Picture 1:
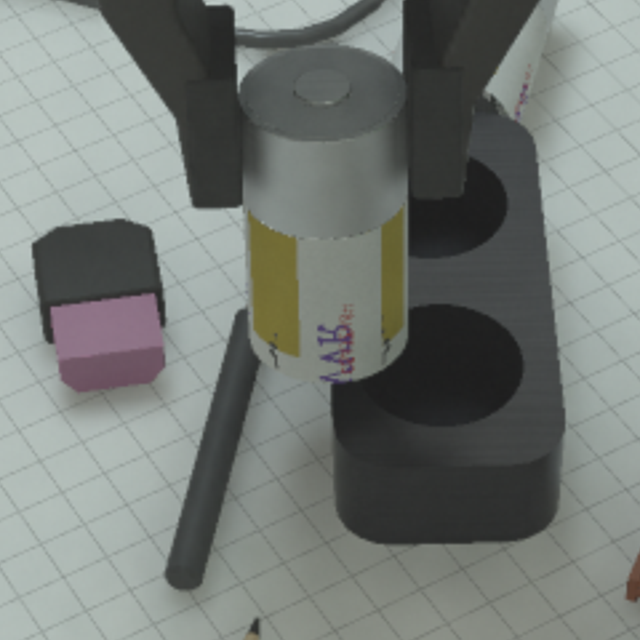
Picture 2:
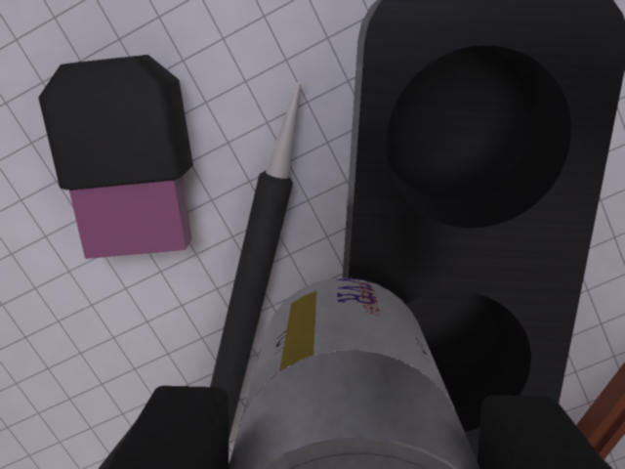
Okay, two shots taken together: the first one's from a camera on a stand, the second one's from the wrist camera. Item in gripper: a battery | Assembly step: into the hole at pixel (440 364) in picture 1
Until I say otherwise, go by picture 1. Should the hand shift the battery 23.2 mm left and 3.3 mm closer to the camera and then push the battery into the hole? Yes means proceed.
No. That move goes the wrong way. Tilt the battery's rear end 7° closer to the camera, pivoting on its leading end. Move the battery 23.2 mm right and 3.3 mm closer to the camera. Then push it straight in.
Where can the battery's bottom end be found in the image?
x=328, y=332
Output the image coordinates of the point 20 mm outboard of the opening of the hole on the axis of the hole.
x=442, y=297
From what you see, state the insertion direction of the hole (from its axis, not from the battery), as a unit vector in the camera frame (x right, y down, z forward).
[0.03, 0.66, 0.75]
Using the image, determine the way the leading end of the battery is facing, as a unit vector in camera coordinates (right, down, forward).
[0.04, 0.75, 0.66]
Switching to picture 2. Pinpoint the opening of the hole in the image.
x=449, y=365
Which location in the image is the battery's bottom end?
x=343, y=356
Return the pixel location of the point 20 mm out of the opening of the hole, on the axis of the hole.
x=469, y=421
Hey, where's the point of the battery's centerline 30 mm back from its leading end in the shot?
x=348, y=431
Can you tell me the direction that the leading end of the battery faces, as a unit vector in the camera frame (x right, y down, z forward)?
[0.02, -0.20, 0.98]
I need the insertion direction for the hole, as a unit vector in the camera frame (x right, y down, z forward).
[0.02, -0.32, 0.95]
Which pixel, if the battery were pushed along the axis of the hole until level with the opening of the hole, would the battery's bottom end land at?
x=342, y=341
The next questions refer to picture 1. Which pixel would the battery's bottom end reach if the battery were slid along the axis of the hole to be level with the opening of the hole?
x=329, y=352
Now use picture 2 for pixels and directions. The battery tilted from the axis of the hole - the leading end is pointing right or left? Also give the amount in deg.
left, 2°
